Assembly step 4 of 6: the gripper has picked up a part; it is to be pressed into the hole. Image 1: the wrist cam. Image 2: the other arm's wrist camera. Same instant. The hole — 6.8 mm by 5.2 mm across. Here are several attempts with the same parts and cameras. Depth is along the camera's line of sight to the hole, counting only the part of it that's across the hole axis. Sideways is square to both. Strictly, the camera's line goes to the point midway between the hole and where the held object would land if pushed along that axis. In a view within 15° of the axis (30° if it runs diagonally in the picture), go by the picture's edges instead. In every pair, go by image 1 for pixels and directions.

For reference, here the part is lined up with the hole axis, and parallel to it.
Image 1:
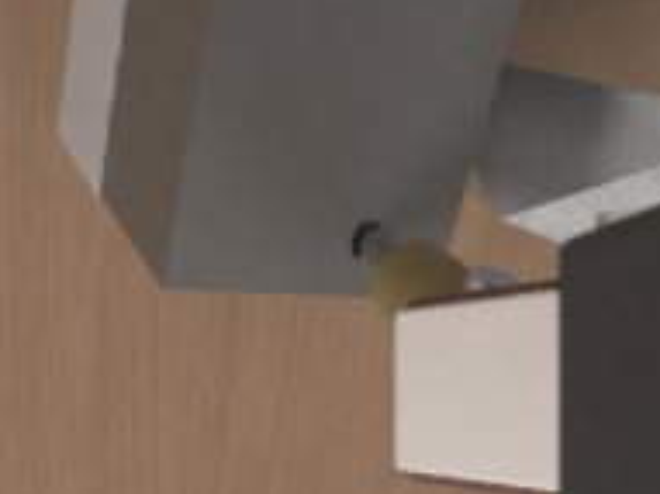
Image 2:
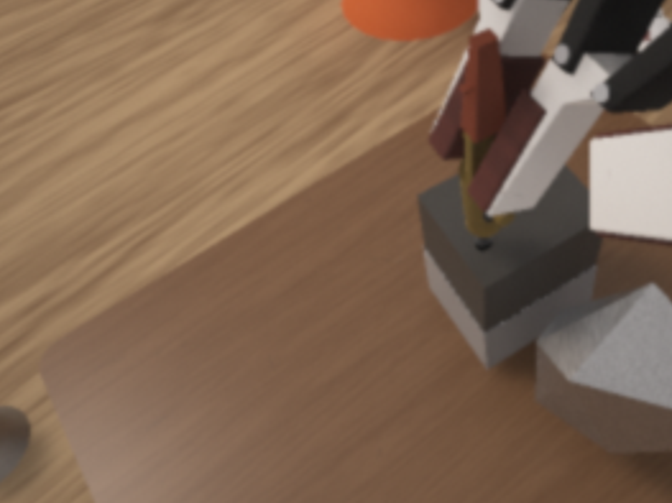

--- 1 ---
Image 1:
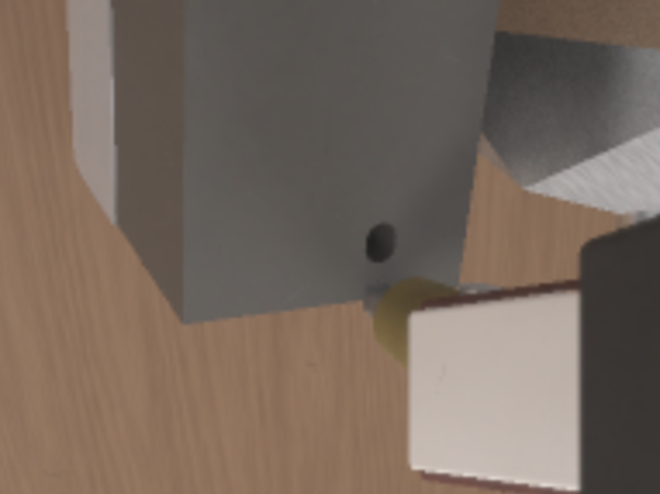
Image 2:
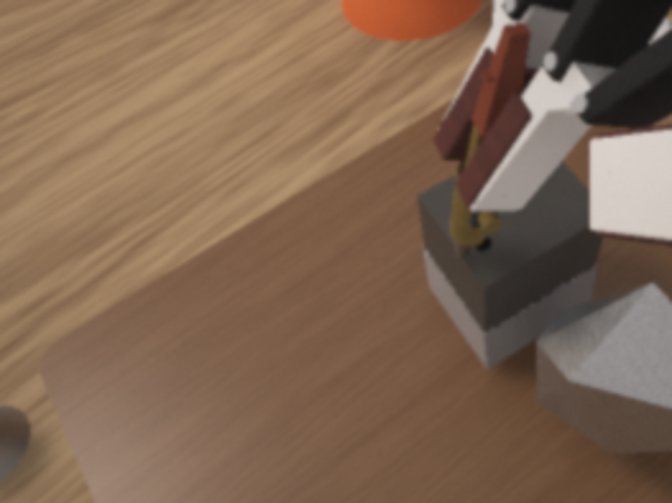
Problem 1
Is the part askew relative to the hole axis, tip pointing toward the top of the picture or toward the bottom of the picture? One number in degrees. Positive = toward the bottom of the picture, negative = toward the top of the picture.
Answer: 8.1

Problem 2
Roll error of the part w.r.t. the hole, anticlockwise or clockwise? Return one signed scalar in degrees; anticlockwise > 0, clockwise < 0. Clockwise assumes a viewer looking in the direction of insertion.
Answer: -9.7

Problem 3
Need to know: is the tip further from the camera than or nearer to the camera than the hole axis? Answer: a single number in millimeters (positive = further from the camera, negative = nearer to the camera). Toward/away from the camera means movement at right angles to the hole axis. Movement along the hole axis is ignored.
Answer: 6
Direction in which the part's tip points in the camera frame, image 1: [-0.33, -0.31, 0.89]
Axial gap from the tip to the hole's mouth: 1 mm

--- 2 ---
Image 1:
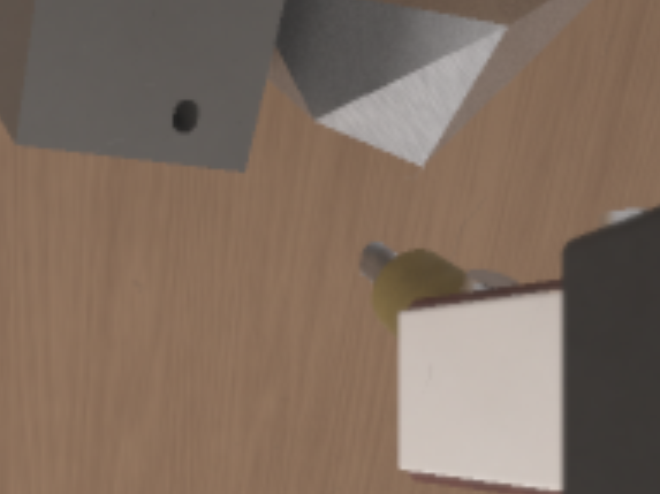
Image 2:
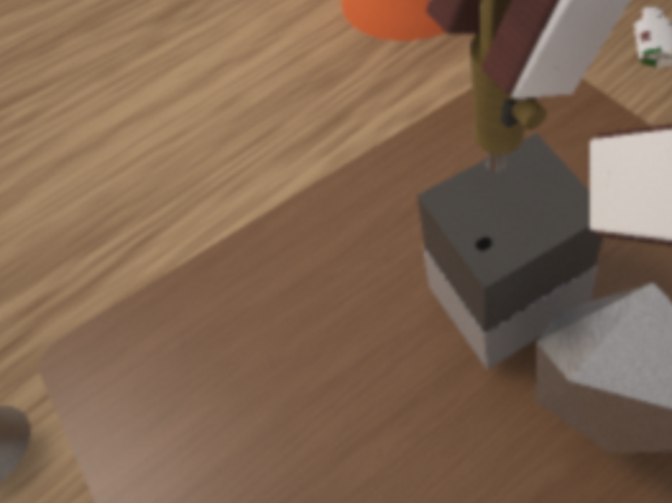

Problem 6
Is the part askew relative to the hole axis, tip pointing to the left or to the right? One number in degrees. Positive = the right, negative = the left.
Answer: -0.4

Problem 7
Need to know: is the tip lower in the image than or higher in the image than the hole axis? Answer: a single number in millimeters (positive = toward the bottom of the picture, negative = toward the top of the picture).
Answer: 6
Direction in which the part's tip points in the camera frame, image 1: [-0.35, -0.45, 0.82]
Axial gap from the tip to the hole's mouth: 63 mm

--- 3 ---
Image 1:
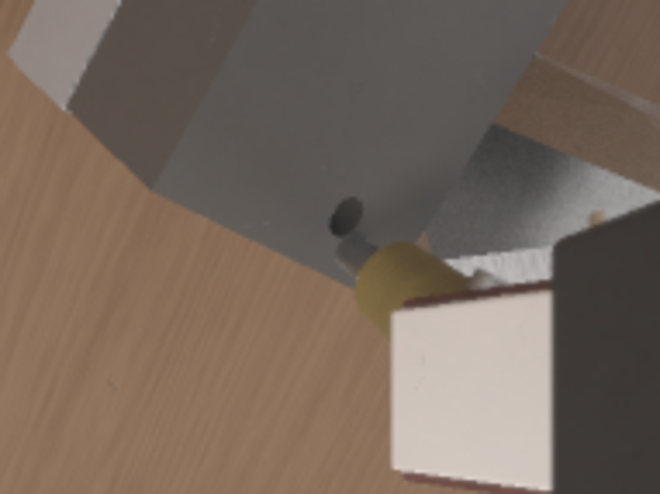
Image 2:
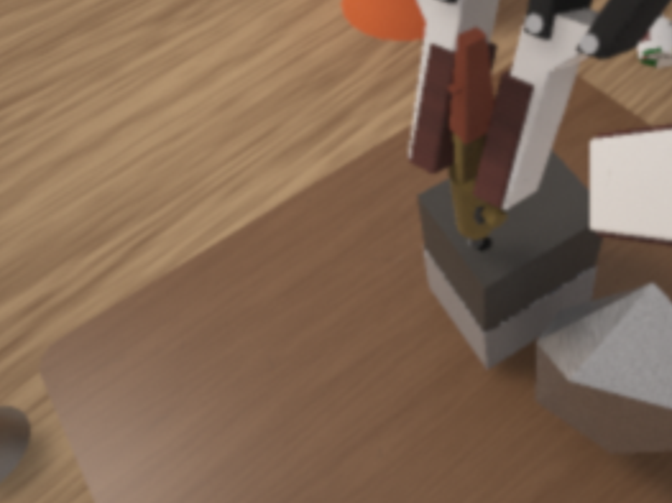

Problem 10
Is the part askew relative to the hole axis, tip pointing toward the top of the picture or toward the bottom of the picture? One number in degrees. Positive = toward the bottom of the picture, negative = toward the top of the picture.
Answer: 0.0

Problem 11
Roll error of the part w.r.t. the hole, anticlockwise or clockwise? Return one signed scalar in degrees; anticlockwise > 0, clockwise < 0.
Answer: 2.6
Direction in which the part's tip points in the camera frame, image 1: [-0.42, -0.48, 0.77]
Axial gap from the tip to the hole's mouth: 4 mm
